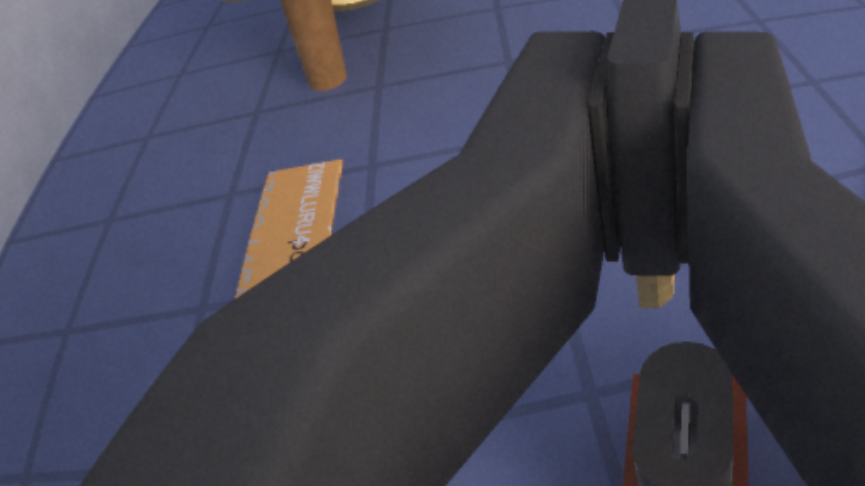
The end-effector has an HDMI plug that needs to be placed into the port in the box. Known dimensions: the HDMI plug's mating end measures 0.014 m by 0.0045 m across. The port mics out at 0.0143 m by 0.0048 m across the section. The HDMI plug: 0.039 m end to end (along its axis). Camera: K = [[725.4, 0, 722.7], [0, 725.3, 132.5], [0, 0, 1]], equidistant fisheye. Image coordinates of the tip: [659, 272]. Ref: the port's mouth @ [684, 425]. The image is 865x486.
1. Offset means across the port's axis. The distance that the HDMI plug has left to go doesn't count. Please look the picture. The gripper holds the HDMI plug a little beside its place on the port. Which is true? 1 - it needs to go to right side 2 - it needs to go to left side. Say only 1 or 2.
1
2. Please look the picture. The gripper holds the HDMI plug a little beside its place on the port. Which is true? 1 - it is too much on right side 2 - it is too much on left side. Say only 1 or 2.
2
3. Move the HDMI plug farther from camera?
No
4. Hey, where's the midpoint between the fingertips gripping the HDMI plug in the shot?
[653, 111]
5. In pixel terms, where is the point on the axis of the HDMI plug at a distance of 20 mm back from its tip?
[651, 162]
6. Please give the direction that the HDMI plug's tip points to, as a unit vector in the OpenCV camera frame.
[-0.01, 0.81, 0.58]
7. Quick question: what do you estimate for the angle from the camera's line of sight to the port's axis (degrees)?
32°
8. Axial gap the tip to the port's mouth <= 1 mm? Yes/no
no
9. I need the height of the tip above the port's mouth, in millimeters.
41 mm
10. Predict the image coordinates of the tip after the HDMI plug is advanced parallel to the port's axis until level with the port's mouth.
[670, 423]
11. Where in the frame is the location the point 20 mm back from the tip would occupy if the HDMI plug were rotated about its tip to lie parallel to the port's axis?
[652, 161]
